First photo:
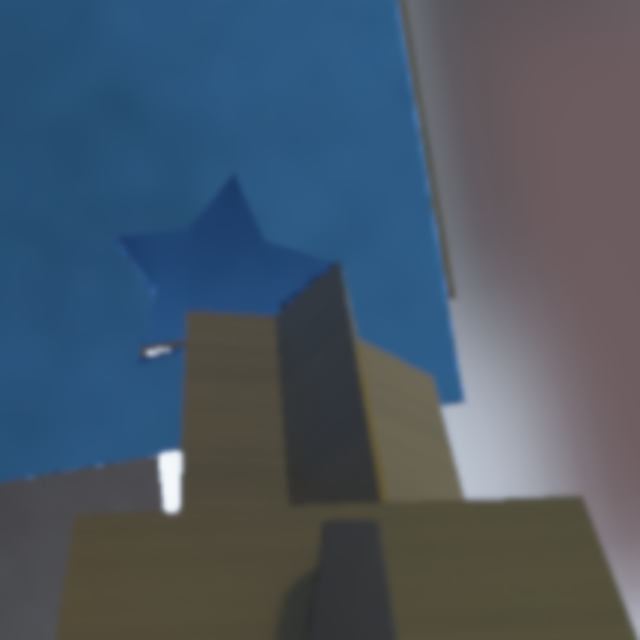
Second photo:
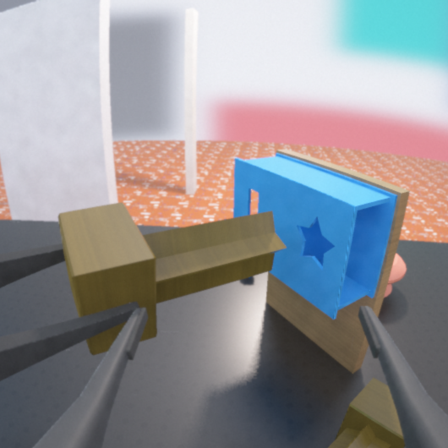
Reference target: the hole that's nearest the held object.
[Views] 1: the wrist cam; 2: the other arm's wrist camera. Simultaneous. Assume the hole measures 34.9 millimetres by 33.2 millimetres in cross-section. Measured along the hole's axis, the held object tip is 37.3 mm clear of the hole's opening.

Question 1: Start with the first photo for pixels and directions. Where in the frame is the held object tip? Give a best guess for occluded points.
(298, 377)
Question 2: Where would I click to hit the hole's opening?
(219, 284)
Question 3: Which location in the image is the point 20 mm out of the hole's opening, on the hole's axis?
(214, 341)
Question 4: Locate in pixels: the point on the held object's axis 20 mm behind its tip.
(305, 449)
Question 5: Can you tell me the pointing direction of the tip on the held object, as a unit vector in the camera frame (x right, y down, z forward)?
[-0.07, -0.25, 0.96]
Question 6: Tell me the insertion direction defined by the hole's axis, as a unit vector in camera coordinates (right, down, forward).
[-0.04, -0.27, 0.96]
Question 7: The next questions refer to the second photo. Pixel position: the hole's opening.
(313, 243)
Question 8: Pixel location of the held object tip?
(267, 238)
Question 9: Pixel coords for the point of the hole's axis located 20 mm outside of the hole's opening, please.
(289, 250)
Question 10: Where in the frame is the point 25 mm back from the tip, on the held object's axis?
(228, 247)
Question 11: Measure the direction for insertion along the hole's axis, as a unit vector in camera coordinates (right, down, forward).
[0.83, -0.23, 0.51]
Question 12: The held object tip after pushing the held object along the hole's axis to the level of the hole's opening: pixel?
(315, 225)
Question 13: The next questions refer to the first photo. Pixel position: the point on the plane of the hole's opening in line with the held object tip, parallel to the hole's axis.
(296, 267)
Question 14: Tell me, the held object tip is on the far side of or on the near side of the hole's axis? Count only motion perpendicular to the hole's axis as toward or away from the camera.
Near side
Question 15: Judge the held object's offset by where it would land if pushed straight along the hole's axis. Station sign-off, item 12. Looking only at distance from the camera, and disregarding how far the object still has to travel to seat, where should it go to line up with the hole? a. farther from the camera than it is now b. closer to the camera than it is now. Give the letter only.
a
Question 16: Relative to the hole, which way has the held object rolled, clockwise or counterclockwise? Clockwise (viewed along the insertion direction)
Clockwise
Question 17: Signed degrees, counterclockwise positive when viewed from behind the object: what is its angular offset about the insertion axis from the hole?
-10
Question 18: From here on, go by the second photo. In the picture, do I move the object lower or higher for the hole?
Move it lower in the picture.
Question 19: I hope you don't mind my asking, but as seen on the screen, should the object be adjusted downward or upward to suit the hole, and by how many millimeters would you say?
Downward, 10.4 mm
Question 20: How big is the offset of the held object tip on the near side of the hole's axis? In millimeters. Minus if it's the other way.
6.3
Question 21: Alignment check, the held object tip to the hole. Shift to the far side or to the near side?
Far side
